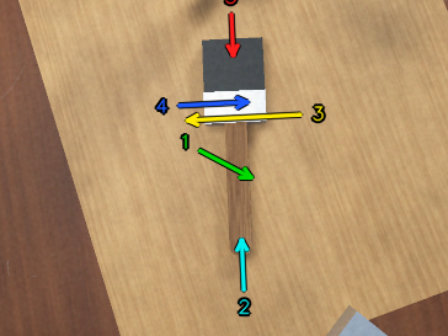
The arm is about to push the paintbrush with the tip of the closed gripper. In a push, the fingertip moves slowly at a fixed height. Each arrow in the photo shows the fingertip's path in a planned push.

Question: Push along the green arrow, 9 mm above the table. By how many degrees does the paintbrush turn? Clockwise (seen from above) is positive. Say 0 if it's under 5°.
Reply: -18
